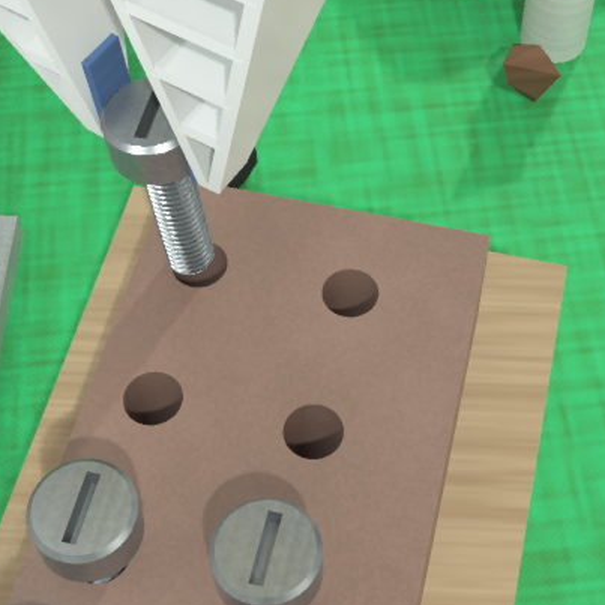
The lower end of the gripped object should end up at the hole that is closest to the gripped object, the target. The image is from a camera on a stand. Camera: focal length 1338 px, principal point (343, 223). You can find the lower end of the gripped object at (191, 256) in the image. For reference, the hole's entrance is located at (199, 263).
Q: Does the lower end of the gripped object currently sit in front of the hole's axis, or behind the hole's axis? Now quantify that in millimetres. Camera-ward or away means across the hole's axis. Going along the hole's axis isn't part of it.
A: Behind, 0.6 mm

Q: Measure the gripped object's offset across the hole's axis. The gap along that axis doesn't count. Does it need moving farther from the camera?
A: No.

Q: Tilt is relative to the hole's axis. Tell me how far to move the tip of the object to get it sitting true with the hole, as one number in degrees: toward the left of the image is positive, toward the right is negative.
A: 4°

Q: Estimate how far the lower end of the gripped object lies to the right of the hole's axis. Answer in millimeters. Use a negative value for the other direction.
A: -1.2

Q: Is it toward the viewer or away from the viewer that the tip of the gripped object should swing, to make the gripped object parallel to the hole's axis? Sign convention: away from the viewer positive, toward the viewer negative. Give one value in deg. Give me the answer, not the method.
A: +3

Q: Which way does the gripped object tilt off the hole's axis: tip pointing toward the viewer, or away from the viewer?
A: Toward

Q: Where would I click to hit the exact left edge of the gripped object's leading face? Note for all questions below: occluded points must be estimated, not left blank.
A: (168, 261)

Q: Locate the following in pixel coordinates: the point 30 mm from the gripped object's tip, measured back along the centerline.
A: (158, 139)

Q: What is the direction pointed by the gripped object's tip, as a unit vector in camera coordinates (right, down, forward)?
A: [0.07, 0.60, 0.80]

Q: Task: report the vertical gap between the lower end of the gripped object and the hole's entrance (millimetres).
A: 1.5 mm

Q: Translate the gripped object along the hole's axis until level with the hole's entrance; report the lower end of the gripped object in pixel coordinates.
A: (192, 262)

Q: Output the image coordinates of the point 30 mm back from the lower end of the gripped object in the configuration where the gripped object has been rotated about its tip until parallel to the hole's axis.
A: (172, 144)
